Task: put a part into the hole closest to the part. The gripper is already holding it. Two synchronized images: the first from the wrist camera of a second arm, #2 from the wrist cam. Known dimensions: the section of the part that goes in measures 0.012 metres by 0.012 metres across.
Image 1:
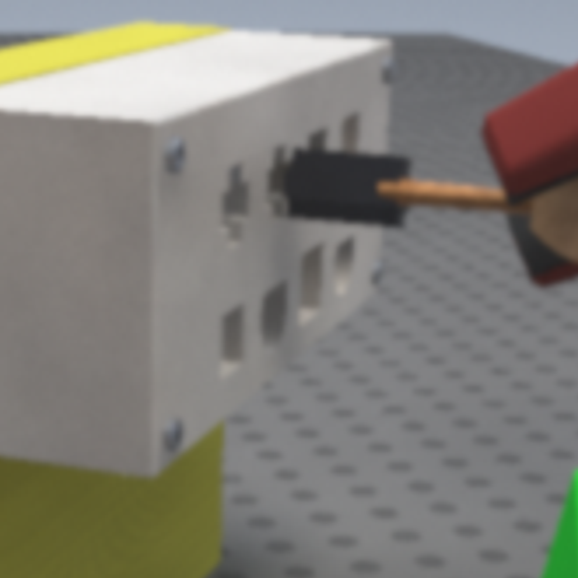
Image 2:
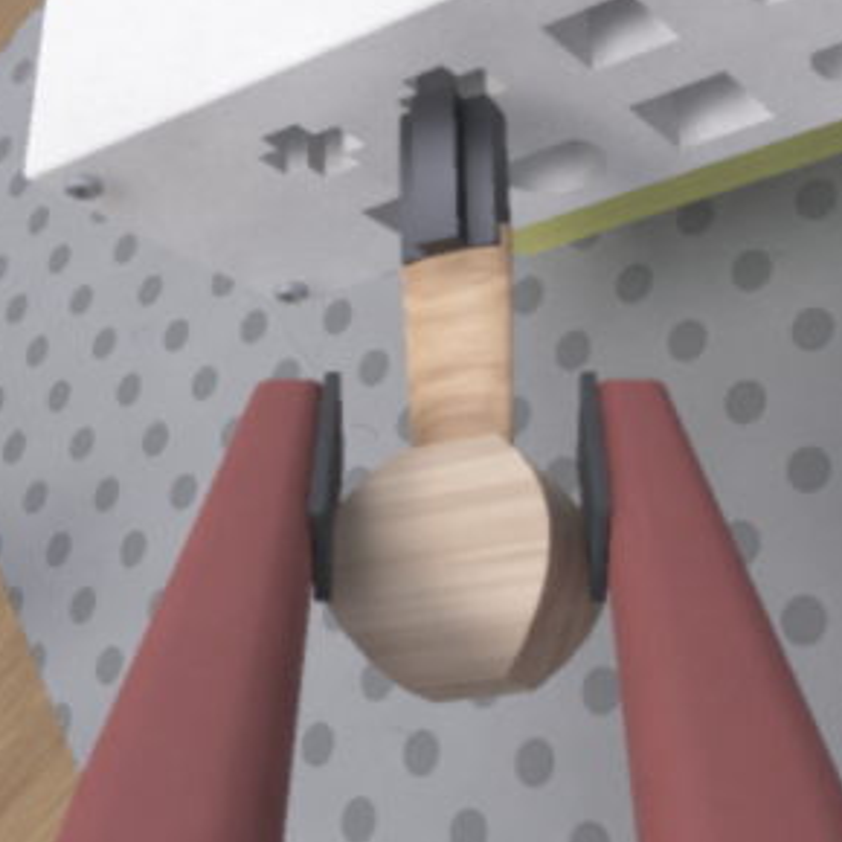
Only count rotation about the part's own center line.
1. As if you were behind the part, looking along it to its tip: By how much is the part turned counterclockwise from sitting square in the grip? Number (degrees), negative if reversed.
23
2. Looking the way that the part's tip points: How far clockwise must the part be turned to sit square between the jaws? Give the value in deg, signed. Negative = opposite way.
23
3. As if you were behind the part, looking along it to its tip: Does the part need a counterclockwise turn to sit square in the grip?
No
